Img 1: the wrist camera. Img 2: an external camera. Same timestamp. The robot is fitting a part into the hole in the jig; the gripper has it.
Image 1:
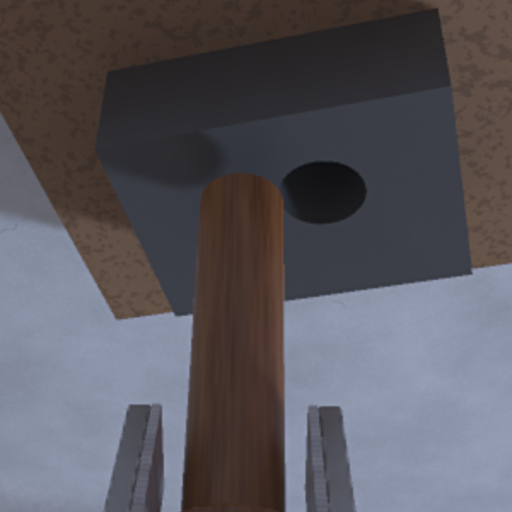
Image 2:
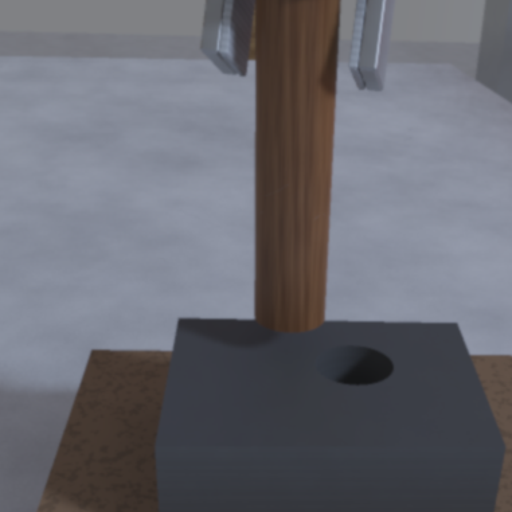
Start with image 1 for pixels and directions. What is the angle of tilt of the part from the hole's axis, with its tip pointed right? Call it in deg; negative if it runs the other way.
0
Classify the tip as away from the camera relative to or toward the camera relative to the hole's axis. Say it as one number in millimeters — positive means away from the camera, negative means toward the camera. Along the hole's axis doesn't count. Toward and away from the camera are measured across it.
-5.3
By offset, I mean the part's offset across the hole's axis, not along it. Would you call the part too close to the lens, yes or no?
Yes
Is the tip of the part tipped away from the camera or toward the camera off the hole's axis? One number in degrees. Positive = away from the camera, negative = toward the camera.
0
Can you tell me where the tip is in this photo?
(241, 203)
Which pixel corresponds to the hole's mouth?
(322, 193)
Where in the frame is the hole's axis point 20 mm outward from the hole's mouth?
(325, 267)
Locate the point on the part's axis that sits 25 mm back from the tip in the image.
(239, 302)
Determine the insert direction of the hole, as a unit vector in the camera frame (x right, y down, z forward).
[0.01, -0.78, 0.62]
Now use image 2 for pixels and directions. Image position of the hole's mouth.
(354, 364)
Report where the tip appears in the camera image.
(289, 316)
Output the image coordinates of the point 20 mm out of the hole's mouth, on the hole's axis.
(360, 284)
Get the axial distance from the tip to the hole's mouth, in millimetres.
7.8
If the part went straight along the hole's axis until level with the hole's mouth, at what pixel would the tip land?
(289, 345)
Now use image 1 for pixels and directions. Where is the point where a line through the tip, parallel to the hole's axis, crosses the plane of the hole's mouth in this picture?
(242, 175)
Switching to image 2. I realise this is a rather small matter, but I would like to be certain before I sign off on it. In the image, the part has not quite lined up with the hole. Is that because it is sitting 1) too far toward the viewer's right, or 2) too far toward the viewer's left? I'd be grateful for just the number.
2
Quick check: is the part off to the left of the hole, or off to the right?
It's off to the left.
